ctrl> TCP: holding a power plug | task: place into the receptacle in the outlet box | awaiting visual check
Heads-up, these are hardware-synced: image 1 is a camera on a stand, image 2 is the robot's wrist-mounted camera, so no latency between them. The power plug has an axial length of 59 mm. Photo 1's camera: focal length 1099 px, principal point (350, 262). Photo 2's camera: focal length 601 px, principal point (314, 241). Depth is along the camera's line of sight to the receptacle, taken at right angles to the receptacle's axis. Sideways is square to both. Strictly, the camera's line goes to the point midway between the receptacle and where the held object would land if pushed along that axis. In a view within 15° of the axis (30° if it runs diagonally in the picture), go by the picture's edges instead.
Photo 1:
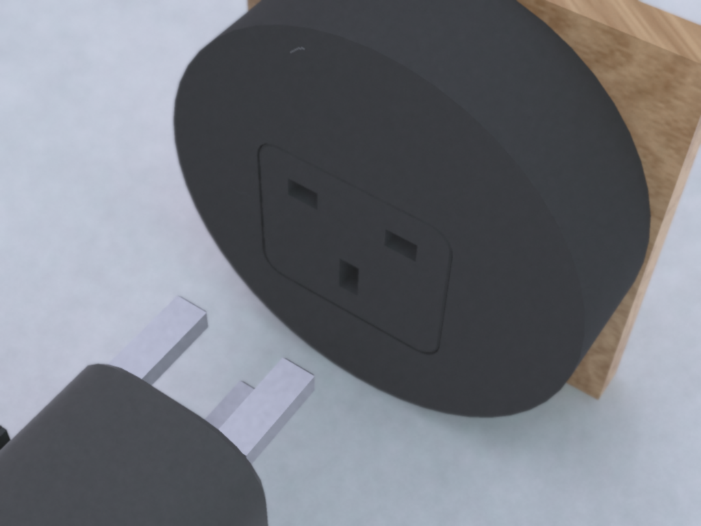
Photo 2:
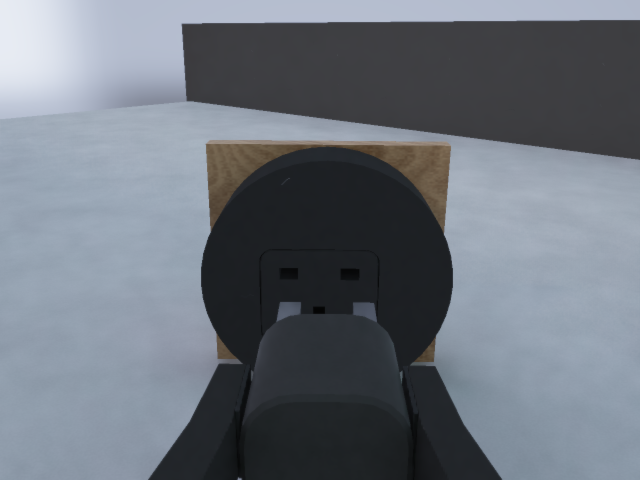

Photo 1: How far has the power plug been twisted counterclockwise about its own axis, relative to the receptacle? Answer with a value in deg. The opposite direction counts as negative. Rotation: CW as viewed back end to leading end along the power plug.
0
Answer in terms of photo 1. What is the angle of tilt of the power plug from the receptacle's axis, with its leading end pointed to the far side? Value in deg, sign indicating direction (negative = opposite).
0
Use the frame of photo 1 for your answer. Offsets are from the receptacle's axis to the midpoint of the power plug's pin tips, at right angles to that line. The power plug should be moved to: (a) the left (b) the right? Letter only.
a
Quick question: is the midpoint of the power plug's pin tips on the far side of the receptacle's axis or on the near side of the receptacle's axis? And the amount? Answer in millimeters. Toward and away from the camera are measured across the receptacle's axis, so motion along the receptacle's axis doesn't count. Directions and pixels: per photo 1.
Near side, 4.2 mm
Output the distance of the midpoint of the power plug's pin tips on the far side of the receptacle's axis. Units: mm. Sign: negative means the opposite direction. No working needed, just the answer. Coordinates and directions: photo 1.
-4.2
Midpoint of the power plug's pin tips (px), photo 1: (249, 372)
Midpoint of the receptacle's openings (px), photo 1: (349, 252)
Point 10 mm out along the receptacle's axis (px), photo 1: (319, 285)
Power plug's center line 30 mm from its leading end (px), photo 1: (131, 502)
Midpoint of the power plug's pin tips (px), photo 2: (326, 335)
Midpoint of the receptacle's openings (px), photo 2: (319, 298)
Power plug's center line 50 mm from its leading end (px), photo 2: (326, 439)
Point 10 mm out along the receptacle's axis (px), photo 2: (318, 310)
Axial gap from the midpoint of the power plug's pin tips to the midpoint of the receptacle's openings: 34.5 mm
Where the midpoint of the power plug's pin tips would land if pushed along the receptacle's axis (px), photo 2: (326, 290)
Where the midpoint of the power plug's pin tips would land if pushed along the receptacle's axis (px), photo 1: (362, 248)
